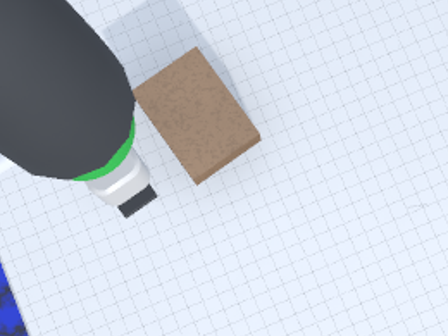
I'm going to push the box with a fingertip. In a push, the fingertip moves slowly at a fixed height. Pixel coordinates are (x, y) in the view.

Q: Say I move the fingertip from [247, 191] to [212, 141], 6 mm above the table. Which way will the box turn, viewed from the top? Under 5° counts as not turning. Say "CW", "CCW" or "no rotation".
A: no rotation

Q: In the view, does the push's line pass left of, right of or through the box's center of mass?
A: Through it

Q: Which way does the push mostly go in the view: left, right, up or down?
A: up
